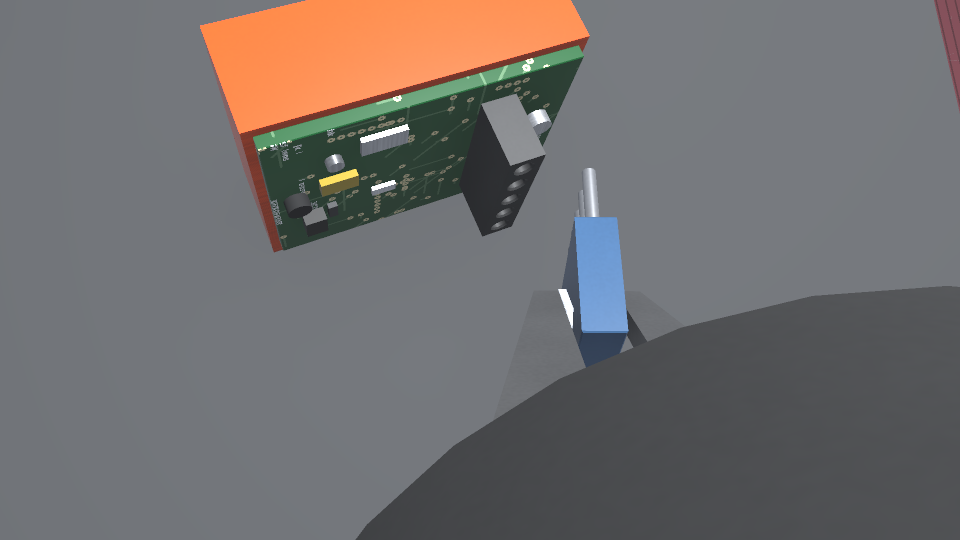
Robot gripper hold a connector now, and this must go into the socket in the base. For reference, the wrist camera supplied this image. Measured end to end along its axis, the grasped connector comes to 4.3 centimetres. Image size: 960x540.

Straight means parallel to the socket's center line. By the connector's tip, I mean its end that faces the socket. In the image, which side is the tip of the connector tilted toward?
Right
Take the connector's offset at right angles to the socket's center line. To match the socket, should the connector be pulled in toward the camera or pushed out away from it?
Pulled in
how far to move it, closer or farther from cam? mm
closer, 4.4 mm
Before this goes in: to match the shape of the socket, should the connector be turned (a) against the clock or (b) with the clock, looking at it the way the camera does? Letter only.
b
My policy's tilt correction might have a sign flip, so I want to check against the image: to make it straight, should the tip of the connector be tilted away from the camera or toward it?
The tip should be tilted toward the camera.
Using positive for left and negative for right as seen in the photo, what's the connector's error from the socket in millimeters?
-13.9 mm
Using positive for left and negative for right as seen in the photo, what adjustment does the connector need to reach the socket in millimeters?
+13.9 mm
